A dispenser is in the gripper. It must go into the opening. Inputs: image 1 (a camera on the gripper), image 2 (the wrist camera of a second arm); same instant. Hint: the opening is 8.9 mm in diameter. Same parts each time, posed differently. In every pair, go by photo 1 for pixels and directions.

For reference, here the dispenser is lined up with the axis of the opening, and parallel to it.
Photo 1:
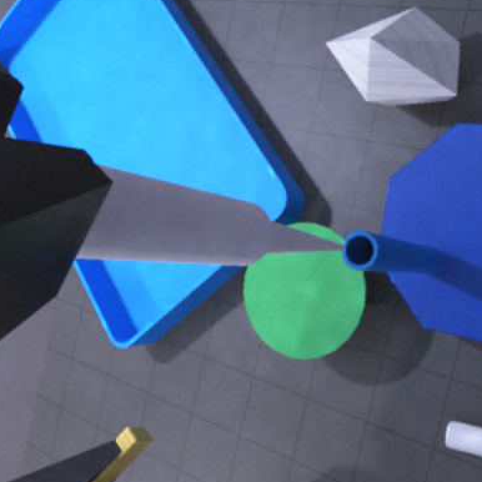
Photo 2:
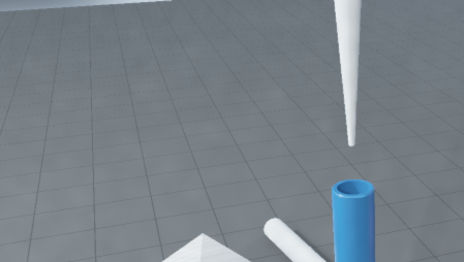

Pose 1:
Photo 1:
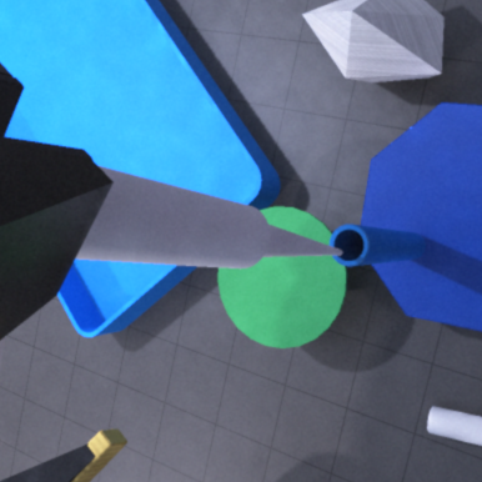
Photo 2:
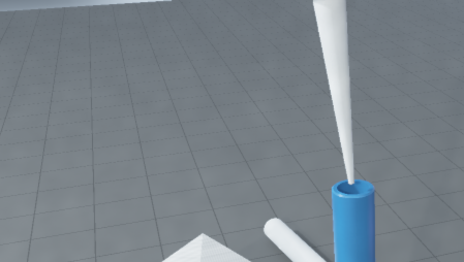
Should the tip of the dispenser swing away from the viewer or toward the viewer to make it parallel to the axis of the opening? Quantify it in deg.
3 degrees away
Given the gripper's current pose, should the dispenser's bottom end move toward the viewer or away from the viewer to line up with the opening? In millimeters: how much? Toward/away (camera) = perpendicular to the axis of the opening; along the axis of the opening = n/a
1.7 mm toward

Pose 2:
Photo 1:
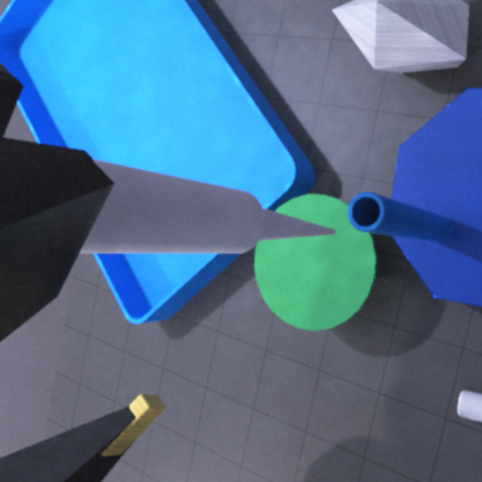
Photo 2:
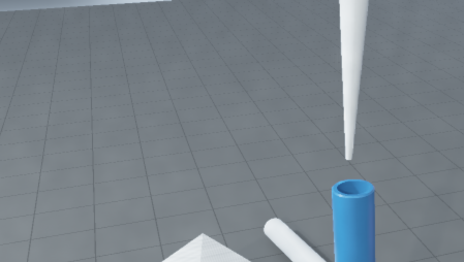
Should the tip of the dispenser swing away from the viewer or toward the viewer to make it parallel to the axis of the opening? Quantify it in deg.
4 degrees toward
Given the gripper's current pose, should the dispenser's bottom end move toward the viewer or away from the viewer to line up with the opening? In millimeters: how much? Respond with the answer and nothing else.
3.7 mm toward

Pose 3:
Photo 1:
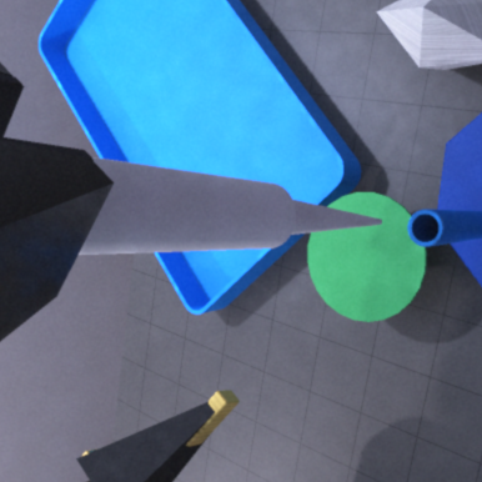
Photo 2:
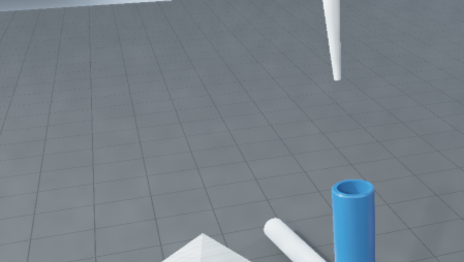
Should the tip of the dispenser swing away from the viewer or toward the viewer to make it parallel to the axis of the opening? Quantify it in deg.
1 degree away
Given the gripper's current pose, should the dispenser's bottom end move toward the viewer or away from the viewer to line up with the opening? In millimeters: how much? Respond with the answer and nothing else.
2.3 mm toward

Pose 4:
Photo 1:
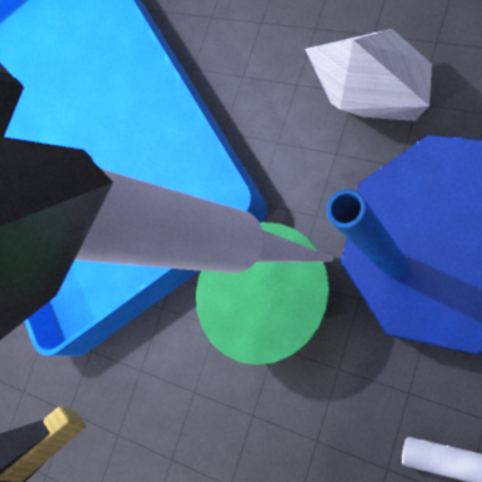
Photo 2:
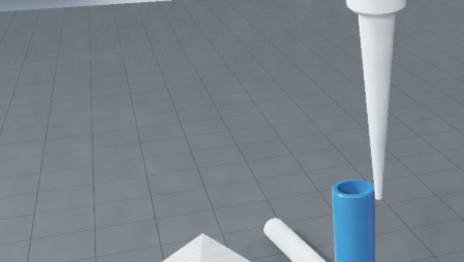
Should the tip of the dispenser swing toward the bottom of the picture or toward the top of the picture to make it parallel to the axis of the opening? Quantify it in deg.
7 degrees down
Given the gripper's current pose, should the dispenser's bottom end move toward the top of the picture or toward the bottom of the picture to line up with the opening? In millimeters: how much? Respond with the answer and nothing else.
15.3 mm up

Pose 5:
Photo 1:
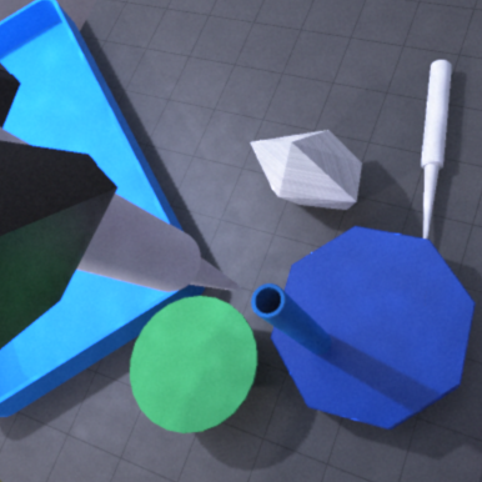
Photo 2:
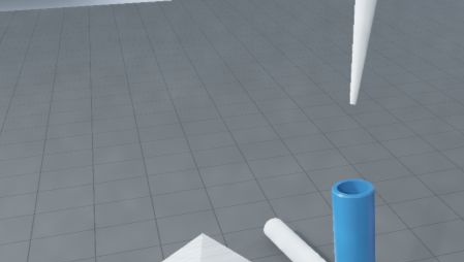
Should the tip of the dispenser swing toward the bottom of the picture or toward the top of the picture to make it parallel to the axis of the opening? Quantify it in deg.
8 degrees down
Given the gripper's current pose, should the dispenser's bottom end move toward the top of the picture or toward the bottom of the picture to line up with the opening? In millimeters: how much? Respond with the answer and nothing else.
2.4 mm up
